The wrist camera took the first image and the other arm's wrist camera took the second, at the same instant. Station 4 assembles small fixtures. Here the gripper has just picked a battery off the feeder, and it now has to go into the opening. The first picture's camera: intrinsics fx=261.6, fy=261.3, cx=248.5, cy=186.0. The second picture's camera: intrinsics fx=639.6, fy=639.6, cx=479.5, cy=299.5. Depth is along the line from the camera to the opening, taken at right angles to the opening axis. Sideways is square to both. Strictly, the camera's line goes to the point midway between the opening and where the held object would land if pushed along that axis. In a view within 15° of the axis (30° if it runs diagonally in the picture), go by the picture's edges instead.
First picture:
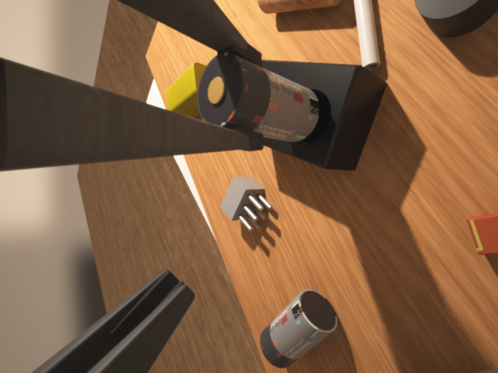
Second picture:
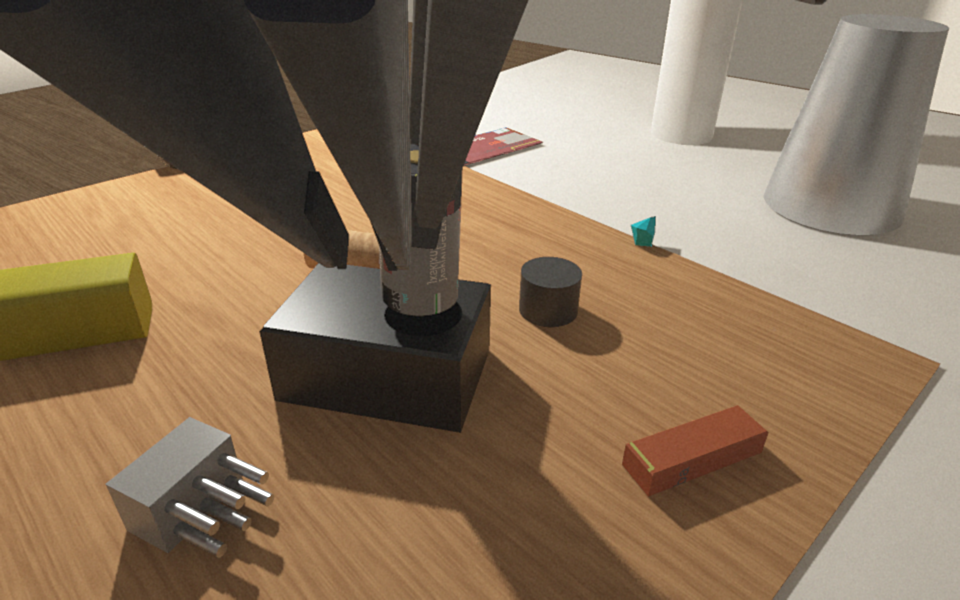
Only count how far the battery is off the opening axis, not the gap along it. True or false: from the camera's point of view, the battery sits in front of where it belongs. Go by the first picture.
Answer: False

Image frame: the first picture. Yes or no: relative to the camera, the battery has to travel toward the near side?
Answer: Yes

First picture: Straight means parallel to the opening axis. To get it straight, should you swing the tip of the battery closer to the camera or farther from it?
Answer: closer

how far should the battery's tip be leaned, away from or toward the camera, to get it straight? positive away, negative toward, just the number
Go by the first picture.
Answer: -2°
